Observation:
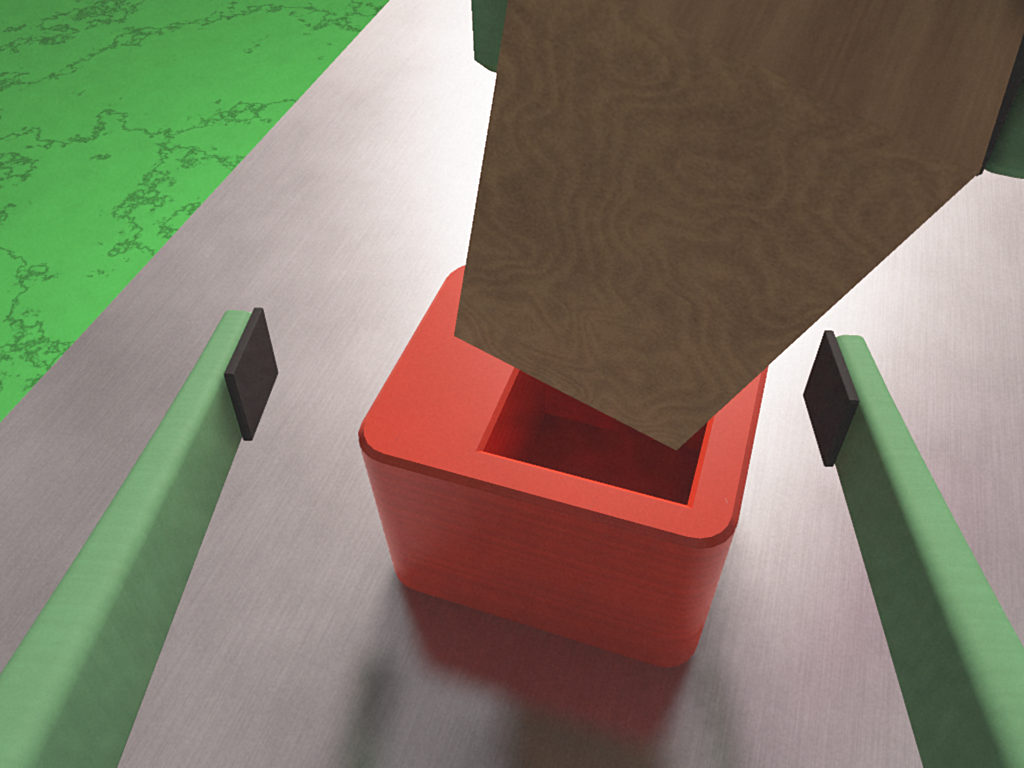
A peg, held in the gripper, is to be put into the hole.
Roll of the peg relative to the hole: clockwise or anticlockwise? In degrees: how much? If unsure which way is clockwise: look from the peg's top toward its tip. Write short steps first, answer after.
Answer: Across its tip, its midline runs from (508, 243) to (719, 349)
Matched to the hole, that would run from (503, 253) to (723, 339)
So it's rolled about 6° clockwise
=> Clockwise, 6 deg
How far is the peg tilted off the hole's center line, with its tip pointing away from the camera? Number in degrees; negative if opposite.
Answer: 18
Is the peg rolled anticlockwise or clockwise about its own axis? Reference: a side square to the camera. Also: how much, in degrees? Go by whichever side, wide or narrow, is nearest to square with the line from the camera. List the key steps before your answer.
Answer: Across its tip, its midline runs from (508, 243) to (719, 349)
Square to the camera, that would run from (509, 241) to (719, 351)
So it's rolled about 1° anticlockwise
=> Anticlockwise, 1 deg
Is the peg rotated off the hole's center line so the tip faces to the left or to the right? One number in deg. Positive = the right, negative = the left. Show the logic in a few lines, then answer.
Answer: Tip at (613, 296)
50 mm back along its center line: (719, 97)
If it were straight, that would be at (638, 3)
The difference has a component of 86.3 px to the right
At about 8.44 px/mm, that's 86.3 / 8.44 = 10.2 mm
Its top leans asin(10.2 / 50) = 12° that way, so its tip points to the left
=> -12
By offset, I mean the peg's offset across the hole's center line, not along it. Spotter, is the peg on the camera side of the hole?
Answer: Yes
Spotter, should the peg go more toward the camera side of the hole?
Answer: No
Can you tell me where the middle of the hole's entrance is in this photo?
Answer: (609, 397)
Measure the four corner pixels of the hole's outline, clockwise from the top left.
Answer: (545, 310), (725, 349), (687, 502), (482, 448)
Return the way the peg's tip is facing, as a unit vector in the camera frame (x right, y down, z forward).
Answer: [-0.13, 0.36, 0.92]
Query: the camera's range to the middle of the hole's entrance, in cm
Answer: 17.2 cm
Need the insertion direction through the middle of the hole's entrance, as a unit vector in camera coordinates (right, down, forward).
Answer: [0.03, 0.65, 0.76]
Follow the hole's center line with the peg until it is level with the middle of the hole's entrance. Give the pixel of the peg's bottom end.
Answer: (603, 418)
